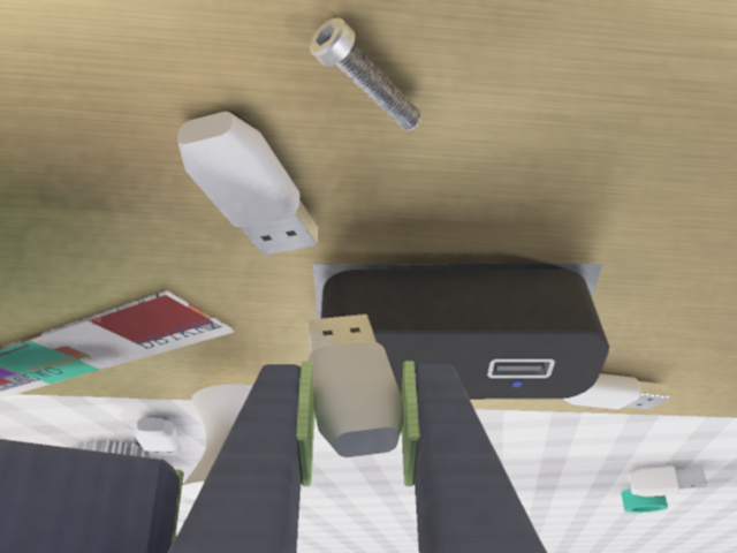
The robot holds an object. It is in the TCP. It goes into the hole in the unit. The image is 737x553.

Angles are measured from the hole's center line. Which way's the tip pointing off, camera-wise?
Away from the camera.
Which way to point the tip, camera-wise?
Toward the camera.
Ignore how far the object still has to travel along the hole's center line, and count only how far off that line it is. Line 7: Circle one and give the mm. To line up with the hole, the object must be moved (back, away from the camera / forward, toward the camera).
Back, away from the camera, 22 mm
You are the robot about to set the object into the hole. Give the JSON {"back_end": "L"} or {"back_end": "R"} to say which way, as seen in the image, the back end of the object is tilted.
{"back_end": "R"}
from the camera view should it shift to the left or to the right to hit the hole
to the right
